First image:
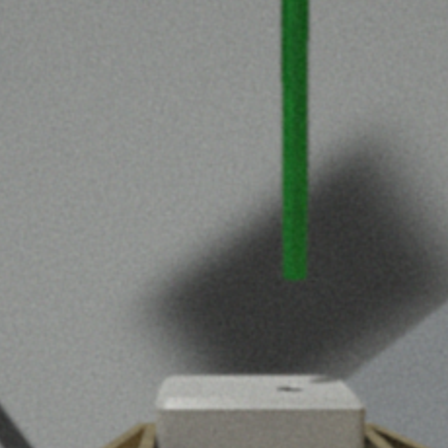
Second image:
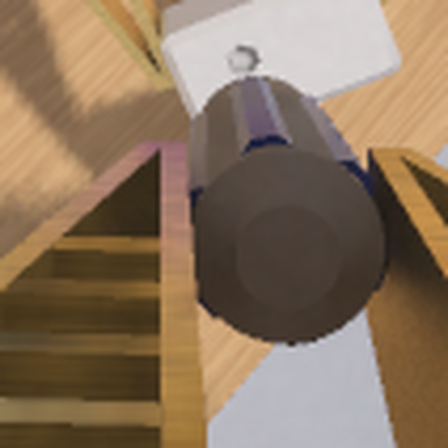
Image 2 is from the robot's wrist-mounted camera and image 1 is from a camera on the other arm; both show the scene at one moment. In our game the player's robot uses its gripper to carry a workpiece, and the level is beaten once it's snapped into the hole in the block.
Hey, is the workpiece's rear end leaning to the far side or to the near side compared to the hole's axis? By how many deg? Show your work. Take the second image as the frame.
If it were straight, the workpiece would be seen about 19° from end-on
It's seen about 6° from end-on
Its rear end leans 19 - 6 = 13° to the near side, so its tip points to the far side
Final answer: 13° to the near side
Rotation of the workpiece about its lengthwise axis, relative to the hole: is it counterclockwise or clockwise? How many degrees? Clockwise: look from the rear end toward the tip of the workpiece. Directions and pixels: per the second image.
Unclear from this view: somewhere between 37° clockwise and 3° counterclockwise. A closer look or another angle would help.
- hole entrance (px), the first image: (291, 387)
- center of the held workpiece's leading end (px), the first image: (295, 277)
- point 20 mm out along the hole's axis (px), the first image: (294, 255)
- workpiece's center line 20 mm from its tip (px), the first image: (294, 133)
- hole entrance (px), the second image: (243, 61)
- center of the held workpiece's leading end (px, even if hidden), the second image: (246, 93)
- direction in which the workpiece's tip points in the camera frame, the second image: [0.06, -0.04, 1.00]
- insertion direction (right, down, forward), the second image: [0.02, -0.26, 0.97]
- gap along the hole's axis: 16.8 mm
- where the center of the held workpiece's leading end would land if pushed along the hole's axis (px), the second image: (239, 53)
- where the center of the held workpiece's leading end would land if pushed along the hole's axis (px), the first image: (292, 389)
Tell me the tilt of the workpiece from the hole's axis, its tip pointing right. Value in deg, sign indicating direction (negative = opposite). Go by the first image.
1
